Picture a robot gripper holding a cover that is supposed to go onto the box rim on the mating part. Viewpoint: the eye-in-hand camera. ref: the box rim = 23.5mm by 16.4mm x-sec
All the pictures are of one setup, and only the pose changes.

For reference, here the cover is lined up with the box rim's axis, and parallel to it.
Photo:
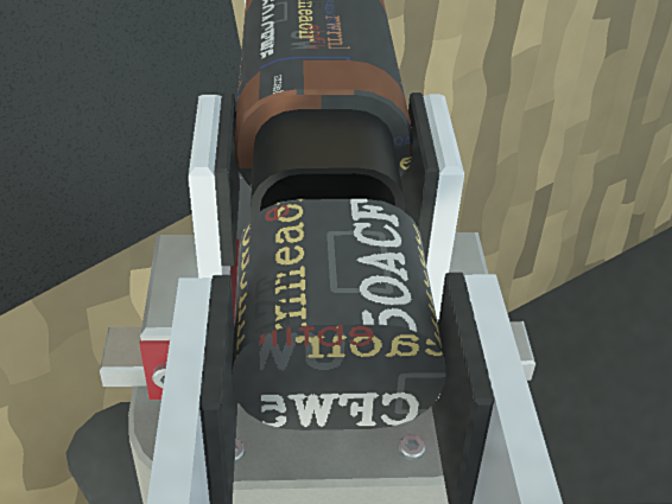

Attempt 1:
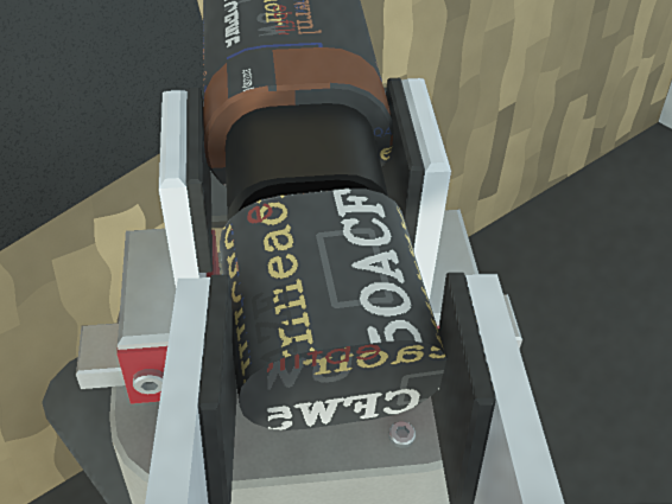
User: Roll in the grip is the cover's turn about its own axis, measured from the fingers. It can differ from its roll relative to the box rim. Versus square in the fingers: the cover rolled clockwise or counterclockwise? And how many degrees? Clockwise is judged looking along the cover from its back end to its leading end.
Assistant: clockwise, 1°
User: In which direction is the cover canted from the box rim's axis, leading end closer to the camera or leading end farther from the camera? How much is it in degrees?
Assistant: closer, 6°
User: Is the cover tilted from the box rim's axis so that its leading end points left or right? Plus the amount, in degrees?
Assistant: left, 4°
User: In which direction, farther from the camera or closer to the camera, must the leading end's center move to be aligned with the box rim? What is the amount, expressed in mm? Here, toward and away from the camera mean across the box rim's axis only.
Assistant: 0 mm
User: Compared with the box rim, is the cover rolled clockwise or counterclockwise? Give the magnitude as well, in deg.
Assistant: clockwise, 1°
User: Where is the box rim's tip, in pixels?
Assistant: (309, 219)
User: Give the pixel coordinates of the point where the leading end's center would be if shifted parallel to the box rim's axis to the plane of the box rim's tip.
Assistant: (309, 218)

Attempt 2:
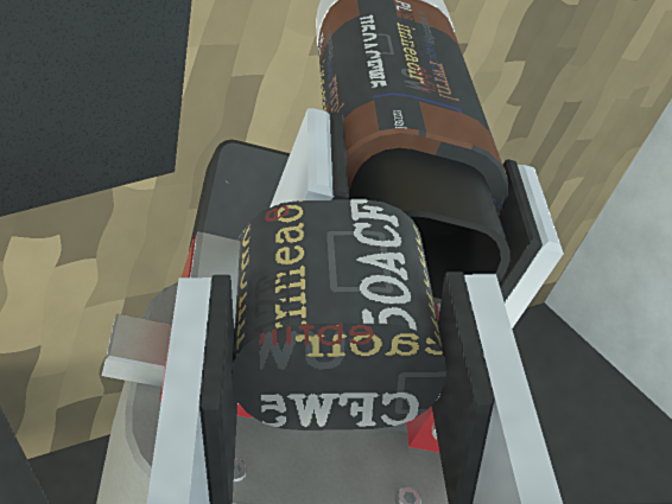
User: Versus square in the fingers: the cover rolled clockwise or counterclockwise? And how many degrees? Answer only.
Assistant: 0°
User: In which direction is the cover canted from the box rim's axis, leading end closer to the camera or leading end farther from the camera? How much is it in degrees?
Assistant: 0°
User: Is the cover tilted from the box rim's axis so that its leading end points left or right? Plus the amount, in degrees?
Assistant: 0°
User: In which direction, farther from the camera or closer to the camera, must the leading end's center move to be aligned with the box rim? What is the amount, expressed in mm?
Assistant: farther, 7 mm
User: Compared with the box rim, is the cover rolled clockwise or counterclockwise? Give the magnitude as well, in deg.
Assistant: counterclockwise, 17°
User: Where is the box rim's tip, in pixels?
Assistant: (433, 259)
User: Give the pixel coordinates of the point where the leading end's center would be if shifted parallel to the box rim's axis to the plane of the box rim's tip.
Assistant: (329, 236)

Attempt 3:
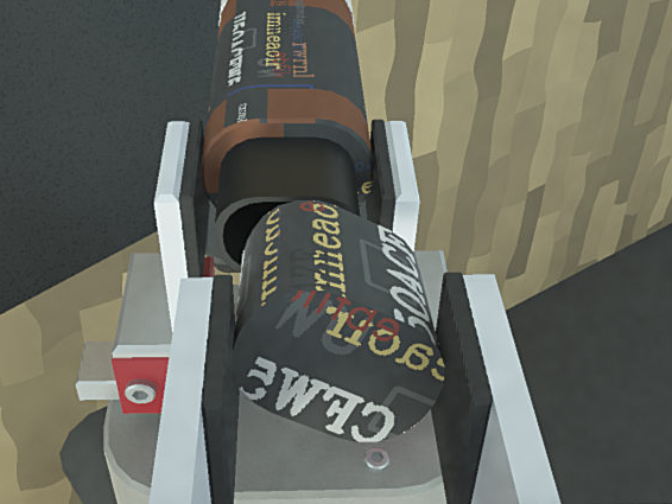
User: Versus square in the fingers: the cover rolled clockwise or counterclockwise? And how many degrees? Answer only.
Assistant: clockwise, 27°
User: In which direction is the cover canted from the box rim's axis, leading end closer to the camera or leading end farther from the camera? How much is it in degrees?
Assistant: farther, 12°
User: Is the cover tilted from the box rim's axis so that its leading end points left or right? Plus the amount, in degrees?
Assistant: 0°
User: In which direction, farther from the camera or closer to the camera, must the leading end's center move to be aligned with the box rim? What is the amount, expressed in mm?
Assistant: farther, 3 mm
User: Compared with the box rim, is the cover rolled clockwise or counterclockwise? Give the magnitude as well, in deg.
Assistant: clockwise, 27°
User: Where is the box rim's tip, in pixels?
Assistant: (288, 237)
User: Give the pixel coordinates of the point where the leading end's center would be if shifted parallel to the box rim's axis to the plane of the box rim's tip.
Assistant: (328, 219)

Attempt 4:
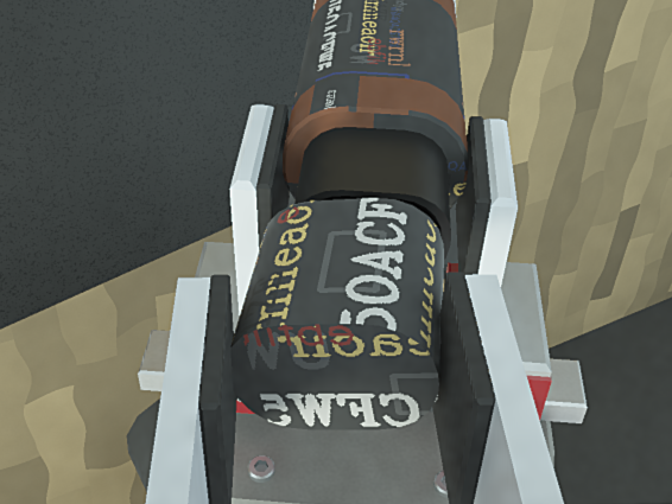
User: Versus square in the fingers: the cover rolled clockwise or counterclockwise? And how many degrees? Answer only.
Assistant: counterclockwise, 10°
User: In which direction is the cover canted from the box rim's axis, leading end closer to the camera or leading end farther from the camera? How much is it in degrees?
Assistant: 0°
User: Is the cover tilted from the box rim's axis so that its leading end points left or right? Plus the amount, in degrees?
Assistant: right, 3°
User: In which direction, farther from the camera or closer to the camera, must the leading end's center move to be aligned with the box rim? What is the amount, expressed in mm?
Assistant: 0 mm
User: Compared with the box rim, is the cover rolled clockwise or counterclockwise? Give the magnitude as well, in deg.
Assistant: counterclockwise, 10°
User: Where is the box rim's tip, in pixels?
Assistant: (370, 236)
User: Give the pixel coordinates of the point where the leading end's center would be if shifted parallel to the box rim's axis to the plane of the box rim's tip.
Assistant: (353, 237)

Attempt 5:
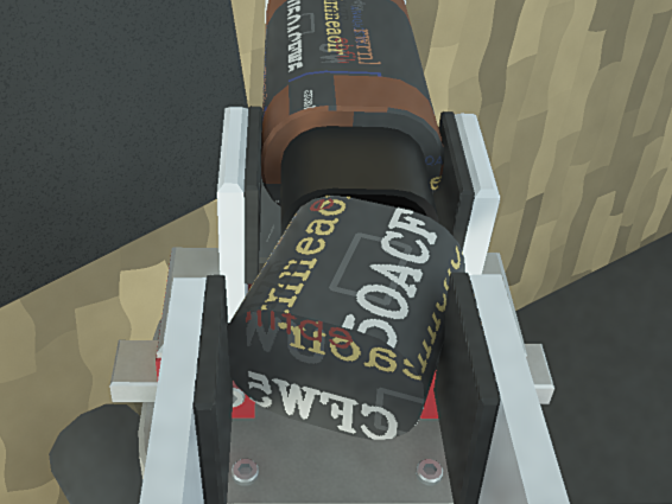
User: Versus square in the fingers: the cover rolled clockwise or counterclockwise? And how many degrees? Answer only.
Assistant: 0°
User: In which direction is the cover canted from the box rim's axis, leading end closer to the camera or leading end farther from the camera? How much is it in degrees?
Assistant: farther, 3°
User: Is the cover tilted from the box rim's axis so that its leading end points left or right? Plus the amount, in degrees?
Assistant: right, 21°
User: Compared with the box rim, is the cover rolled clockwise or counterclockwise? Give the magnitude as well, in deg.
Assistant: counterclockwise, 2°
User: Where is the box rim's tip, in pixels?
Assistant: (359, 233)
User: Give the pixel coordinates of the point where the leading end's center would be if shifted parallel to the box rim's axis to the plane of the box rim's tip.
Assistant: (372, 232)

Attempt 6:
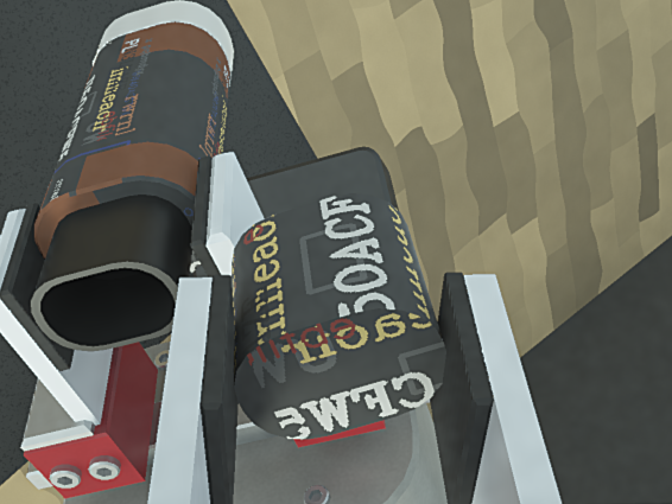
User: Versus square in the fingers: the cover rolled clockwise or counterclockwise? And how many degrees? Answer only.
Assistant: counterclockwise, 18°
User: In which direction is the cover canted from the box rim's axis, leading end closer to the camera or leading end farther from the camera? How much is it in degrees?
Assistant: farther, 3°
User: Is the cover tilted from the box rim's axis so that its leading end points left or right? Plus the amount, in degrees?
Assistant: left, 3°
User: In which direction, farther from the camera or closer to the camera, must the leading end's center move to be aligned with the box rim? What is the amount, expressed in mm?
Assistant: farther, 16 mm
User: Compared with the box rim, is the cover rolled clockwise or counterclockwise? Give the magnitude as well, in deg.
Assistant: 0°
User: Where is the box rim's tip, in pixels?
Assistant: (108, 308)
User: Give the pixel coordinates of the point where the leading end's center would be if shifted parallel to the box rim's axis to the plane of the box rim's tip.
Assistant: (321, 245)

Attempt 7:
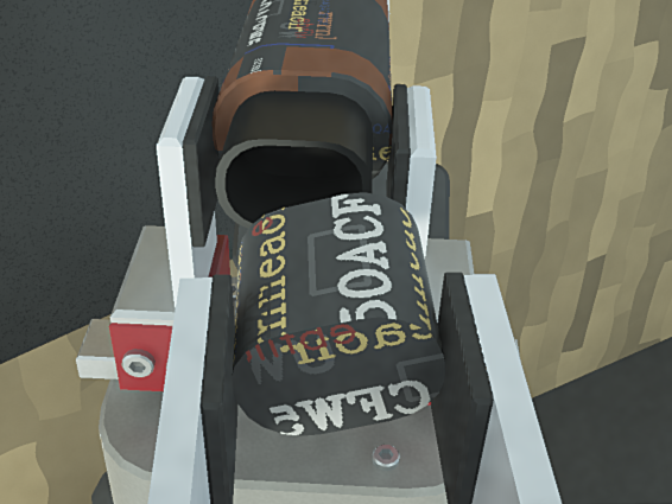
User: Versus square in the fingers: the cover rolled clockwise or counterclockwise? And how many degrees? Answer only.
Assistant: counterclockwise, 15°
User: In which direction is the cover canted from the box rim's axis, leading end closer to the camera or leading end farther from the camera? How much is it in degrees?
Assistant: closer, 4°
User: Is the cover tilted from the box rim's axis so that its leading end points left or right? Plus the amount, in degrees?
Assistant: left, 6°
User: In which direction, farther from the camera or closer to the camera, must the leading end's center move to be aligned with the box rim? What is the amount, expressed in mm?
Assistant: closer, 4 mm
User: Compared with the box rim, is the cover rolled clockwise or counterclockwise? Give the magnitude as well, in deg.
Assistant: counterclockwise, 15°
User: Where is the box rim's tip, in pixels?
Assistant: (293, 188)
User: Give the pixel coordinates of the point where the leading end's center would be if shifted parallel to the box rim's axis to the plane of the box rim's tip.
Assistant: (332, 217)
